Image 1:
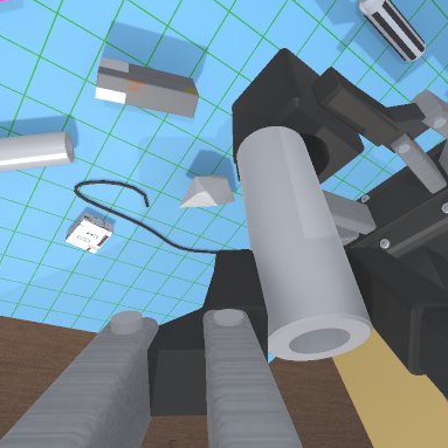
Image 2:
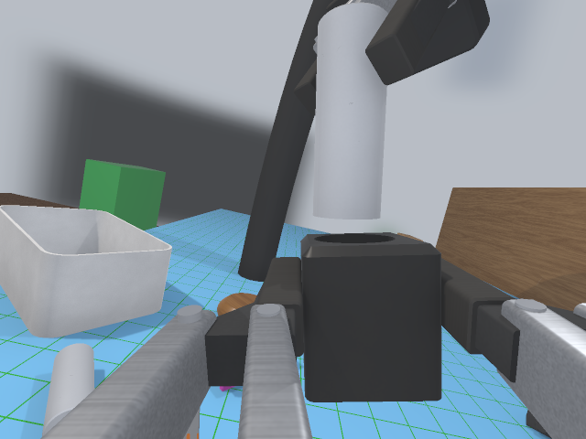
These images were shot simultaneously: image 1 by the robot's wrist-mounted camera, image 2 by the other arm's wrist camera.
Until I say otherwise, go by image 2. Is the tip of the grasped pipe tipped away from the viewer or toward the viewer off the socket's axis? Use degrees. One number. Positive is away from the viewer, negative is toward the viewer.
3

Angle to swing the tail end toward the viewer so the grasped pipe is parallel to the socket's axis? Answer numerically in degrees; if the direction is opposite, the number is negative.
-3
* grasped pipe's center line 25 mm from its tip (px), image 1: [284, 208]
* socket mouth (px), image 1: [296, 160]
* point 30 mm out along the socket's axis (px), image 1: [309, 222]
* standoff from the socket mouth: 6.5 mm

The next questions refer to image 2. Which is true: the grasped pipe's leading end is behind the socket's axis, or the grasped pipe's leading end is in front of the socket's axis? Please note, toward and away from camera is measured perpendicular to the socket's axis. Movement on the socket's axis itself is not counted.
behind

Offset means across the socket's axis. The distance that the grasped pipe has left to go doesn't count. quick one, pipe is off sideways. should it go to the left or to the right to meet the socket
to the right

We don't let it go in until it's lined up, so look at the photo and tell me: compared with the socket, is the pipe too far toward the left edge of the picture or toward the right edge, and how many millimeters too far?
Toward the left edge, 2.3 mm
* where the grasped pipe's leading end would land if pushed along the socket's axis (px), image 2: [346, 234]
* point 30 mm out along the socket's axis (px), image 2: [351, 141]
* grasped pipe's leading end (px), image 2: [345, 216]
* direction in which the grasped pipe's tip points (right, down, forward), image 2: [-0.02, 0.99, 0.11]
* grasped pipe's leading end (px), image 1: [271, 155]
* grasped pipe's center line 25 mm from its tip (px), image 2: [348, 145]
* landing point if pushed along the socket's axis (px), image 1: [269, 143]
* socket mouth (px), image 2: [353, 238]

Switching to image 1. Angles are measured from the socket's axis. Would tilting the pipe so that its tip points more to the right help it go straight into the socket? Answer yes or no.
yes
